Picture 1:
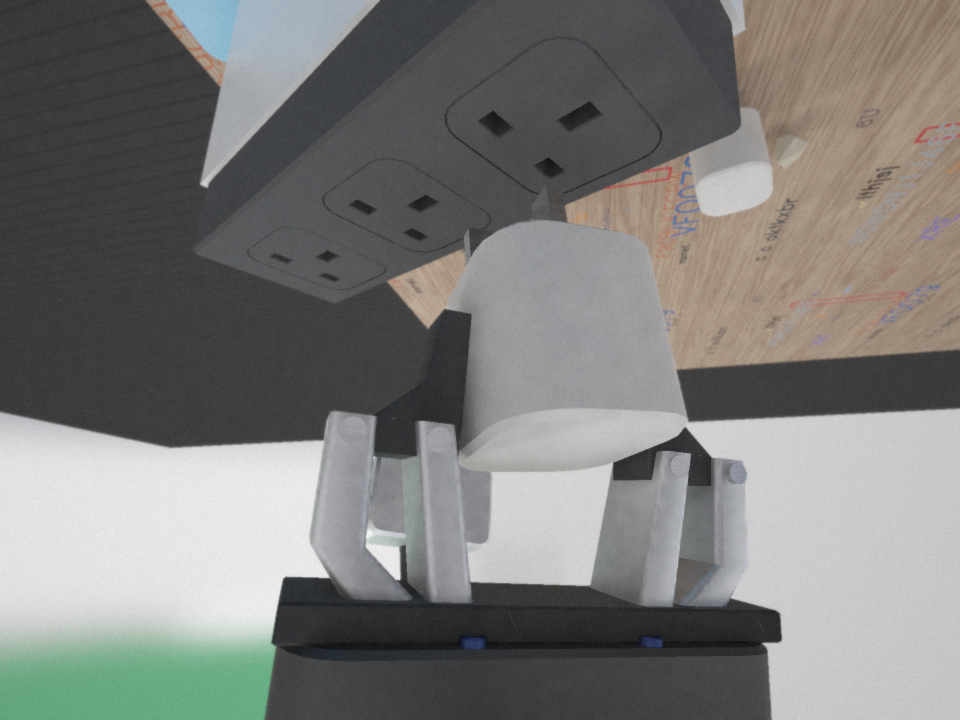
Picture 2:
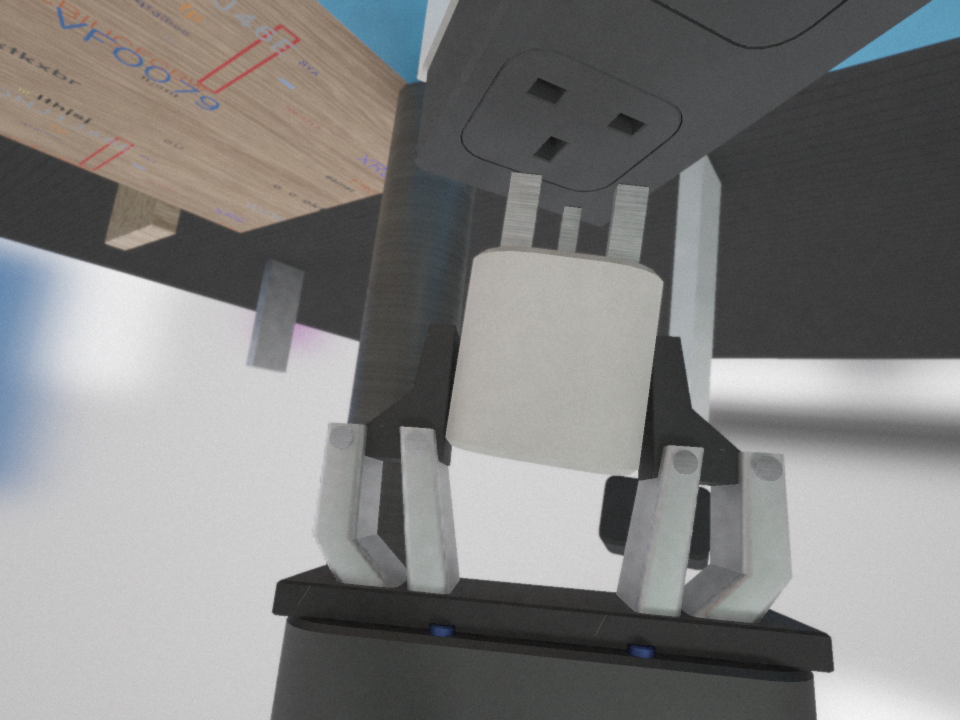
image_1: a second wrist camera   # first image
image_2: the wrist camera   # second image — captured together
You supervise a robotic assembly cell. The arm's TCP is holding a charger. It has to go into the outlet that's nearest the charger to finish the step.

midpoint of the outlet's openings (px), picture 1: (553, 132)
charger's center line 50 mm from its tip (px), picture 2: (543, 416)
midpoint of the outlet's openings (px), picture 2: (565, 133)
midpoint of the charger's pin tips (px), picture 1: (532, 215)
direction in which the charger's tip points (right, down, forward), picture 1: [-0.07, -0.92, 0.39]
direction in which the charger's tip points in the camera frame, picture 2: [0.15, -0.99, 0.07]
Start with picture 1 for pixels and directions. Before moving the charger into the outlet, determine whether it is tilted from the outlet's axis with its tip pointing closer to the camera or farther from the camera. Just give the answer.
farther
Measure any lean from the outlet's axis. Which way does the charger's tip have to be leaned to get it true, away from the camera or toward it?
Toward
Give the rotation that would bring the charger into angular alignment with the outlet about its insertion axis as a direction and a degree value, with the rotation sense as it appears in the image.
clockwise 27 deg
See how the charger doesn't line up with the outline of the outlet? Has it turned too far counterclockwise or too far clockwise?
counterclockwise
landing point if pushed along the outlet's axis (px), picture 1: (535, 142)
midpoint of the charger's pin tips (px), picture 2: (574, 199)
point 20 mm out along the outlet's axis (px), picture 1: (551, 202)
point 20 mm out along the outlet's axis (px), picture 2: (561, 205)
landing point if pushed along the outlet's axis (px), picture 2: (578, 119)
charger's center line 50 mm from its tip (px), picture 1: (558, 411)
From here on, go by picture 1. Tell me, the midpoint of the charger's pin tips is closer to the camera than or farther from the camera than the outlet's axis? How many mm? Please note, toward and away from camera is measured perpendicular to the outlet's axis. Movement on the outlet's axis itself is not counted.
farther, 3.6 mm
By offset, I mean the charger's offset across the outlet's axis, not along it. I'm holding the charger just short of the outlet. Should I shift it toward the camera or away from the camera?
I should shift it toward the camera.
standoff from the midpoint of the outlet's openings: 21.2 mm
